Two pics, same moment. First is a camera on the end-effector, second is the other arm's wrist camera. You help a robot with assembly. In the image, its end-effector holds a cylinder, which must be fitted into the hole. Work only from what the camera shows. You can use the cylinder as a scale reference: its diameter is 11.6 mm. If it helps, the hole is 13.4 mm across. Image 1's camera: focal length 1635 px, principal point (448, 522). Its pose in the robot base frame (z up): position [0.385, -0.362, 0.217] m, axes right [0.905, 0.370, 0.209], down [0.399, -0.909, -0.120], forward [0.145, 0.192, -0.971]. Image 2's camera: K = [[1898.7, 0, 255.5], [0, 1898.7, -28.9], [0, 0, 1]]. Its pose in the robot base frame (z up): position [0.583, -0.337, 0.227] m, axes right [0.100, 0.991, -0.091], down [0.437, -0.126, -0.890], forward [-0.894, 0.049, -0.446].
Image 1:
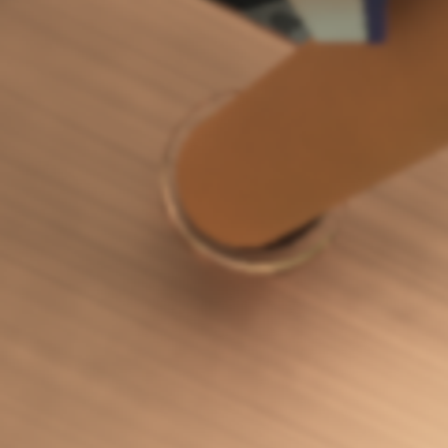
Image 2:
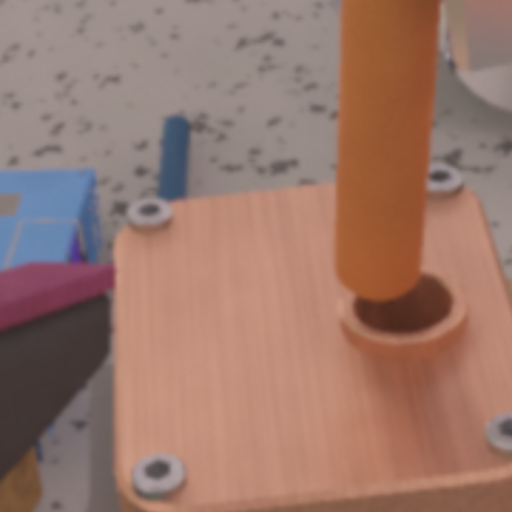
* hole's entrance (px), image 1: (257, 177)
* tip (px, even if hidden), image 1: (236, 182)
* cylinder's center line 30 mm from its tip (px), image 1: (387, 85)
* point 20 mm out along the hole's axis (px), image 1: (281, 95)
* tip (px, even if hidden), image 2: (377, 268)
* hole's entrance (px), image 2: (402, 301)
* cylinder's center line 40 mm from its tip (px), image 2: (388, 55)
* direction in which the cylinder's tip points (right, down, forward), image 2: [0.01, 0.74, 0.68]
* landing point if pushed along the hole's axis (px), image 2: (379, 298)
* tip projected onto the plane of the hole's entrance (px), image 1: (231, 200)
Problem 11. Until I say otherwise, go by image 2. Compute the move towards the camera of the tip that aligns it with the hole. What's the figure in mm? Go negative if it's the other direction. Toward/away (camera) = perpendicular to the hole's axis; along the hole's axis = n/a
0.8
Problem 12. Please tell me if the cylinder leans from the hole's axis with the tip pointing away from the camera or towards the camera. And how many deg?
away, 16°
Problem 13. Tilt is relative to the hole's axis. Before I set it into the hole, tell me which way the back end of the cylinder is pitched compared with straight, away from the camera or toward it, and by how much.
Toward the camera by 16°
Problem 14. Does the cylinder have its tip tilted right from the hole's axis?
no
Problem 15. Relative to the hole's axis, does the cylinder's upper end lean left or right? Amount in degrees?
right, 5°
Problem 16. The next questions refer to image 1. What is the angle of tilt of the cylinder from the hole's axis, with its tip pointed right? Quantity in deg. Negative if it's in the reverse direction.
-17
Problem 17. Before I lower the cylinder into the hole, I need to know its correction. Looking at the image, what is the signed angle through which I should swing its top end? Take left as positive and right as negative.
17°
